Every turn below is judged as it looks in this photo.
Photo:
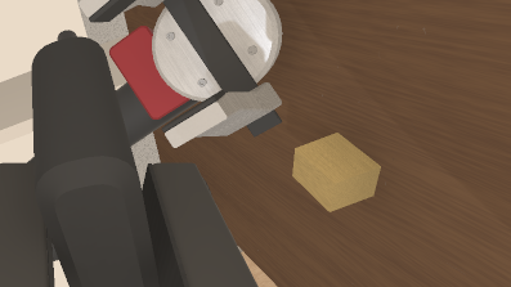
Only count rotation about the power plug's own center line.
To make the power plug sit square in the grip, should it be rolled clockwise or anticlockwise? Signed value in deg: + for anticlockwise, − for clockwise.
-16
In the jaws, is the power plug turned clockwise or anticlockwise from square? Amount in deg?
Anticlockwise, 16 deg
